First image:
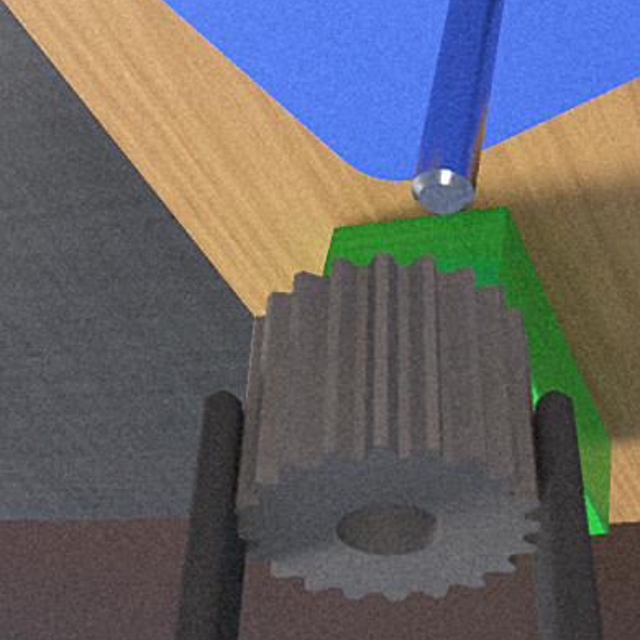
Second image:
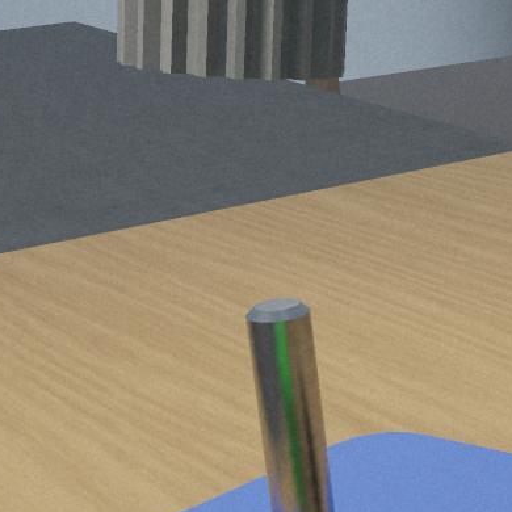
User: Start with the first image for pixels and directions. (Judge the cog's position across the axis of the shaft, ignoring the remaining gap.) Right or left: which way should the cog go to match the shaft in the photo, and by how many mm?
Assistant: Right, 3.1 mm

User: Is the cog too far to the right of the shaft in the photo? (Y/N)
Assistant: N

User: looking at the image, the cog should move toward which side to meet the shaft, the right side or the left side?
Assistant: the right side

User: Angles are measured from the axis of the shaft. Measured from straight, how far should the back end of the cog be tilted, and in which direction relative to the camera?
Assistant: 3.1°, away from the camera

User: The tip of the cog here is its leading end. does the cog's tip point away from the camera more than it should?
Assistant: yes

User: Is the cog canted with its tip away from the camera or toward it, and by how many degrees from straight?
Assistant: Tip away from the camera, 3.1°

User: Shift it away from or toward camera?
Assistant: Away

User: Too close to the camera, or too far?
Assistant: Too close.

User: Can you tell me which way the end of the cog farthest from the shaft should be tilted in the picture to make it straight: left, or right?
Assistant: Left

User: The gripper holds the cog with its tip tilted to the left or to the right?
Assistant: The tip is tilted to the left.

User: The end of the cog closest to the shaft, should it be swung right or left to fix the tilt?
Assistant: It should be swung right.
